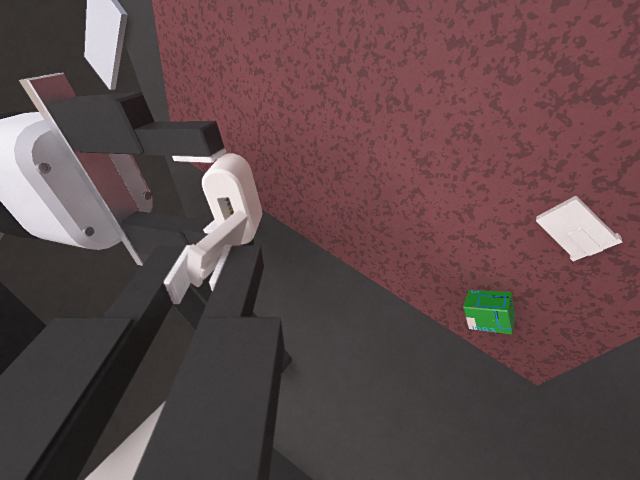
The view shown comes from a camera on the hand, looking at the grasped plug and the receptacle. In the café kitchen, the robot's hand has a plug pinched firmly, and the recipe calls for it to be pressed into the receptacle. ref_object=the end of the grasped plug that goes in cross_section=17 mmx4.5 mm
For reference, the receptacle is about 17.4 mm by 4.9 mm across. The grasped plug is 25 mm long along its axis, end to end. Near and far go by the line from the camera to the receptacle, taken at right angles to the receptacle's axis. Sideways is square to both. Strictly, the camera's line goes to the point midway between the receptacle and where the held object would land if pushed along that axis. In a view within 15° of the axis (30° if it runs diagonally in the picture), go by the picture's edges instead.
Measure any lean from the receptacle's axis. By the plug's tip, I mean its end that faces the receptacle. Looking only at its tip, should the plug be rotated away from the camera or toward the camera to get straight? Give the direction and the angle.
Away from the camera, 12.9°
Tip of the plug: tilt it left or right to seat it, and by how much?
Left by 17.3°
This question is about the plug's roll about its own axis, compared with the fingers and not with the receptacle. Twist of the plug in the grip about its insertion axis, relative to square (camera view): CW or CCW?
CW
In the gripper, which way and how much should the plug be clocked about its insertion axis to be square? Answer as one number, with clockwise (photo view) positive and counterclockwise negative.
-23.4°
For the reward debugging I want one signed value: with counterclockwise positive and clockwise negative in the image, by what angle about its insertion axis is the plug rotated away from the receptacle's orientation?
-29.7°
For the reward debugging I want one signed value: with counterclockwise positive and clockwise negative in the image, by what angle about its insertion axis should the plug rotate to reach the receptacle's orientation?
29.7°
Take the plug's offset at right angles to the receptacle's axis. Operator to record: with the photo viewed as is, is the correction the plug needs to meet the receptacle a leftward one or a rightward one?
Leftward
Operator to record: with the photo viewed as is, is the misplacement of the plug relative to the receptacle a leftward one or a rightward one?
Rightward
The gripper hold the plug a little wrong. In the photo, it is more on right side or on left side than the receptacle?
Right side
